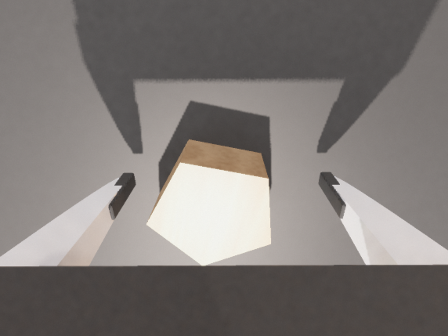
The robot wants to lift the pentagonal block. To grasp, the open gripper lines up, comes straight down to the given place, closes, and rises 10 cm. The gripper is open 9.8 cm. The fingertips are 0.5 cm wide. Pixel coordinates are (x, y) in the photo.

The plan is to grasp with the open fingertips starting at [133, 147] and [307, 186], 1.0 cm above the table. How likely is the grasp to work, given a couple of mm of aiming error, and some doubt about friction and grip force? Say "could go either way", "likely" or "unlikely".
likely
